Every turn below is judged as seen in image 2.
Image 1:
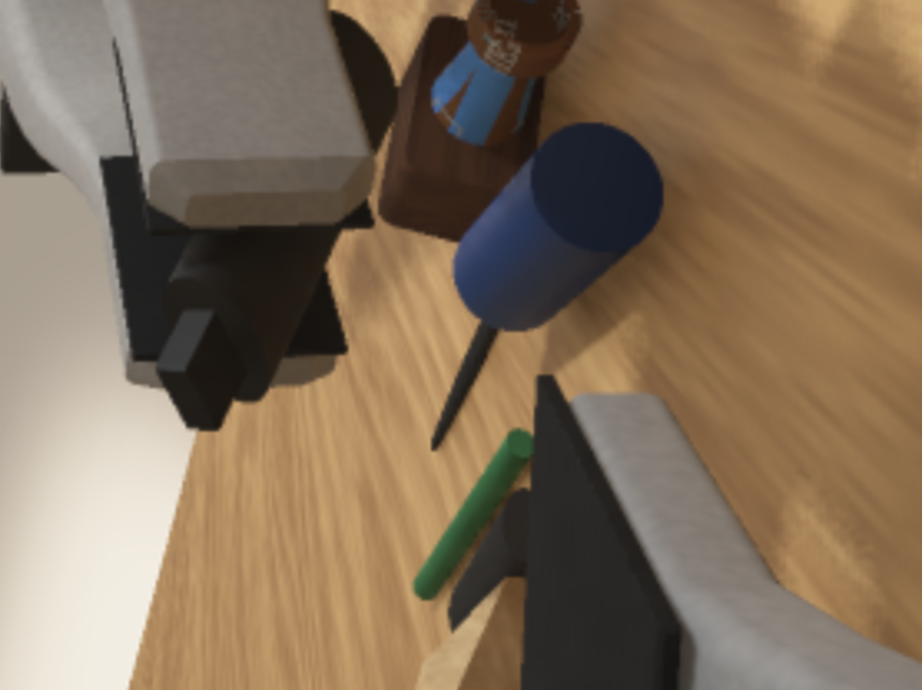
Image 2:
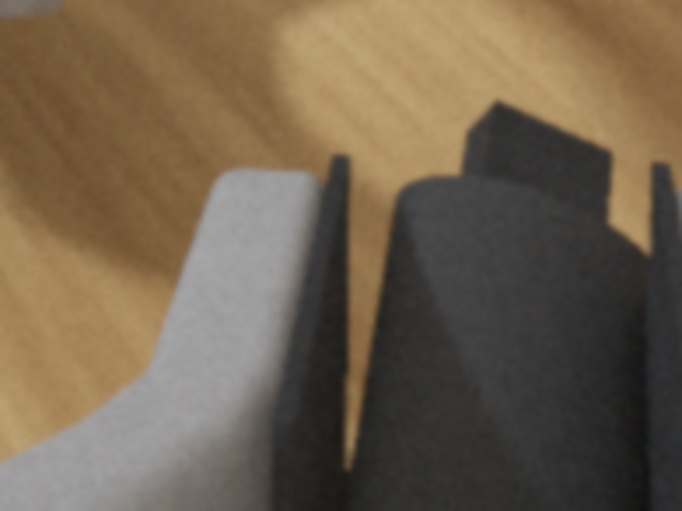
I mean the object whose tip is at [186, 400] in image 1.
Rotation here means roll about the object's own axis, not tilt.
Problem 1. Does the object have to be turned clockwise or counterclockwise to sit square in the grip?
Counterclockwise
